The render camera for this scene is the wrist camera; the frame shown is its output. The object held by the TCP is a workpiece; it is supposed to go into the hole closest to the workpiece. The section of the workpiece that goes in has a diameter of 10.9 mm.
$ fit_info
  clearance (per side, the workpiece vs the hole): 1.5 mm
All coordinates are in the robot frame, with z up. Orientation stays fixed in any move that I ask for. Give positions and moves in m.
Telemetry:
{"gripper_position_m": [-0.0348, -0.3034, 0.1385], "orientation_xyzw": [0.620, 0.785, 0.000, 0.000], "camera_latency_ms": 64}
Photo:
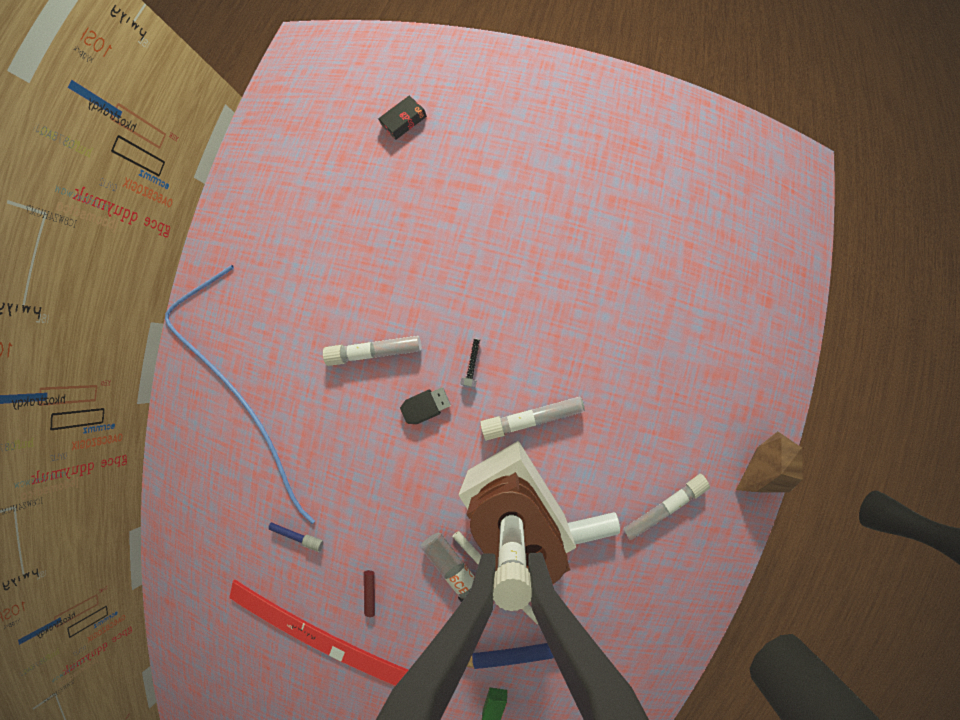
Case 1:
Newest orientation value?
[0.620, 0.785, 0.000, 0.000]
